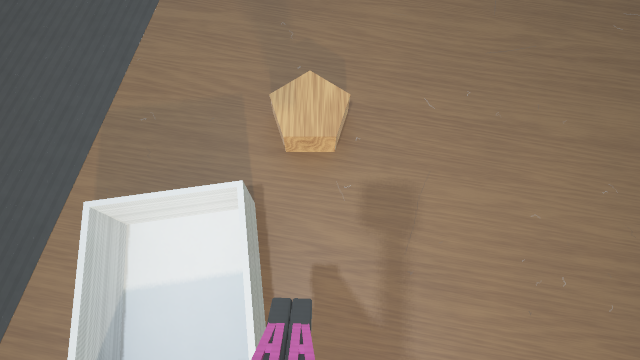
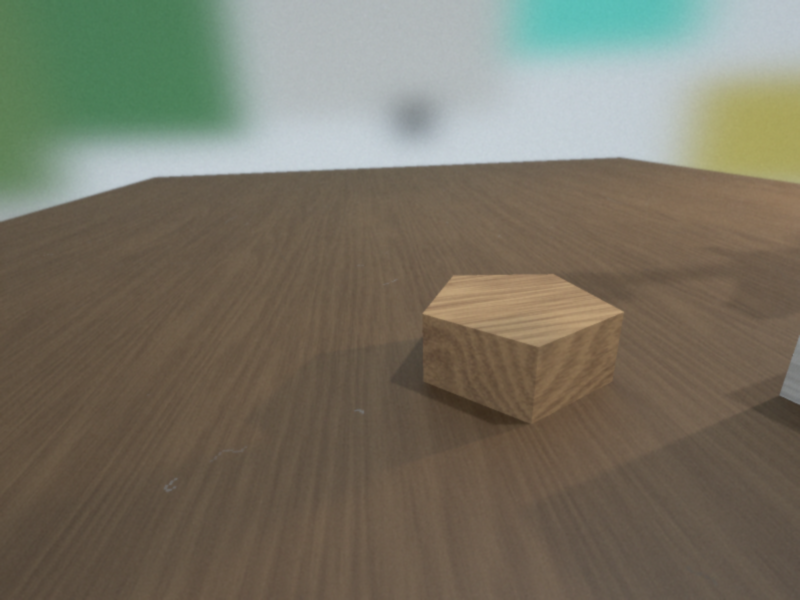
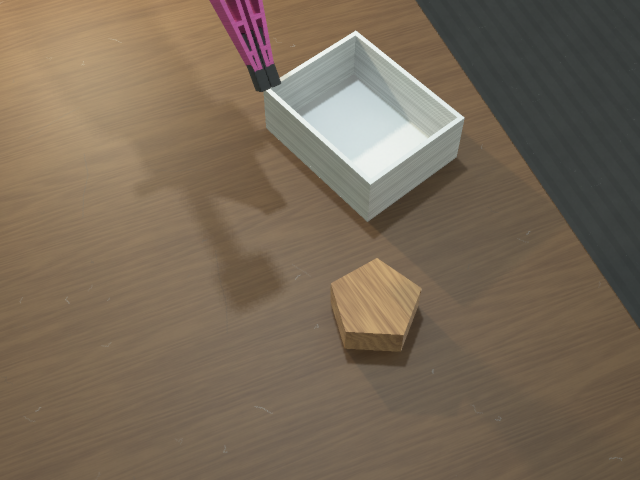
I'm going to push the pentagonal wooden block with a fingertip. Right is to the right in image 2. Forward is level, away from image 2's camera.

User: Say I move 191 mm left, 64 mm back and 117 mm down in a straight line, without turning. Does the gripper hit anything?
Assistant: Yes.
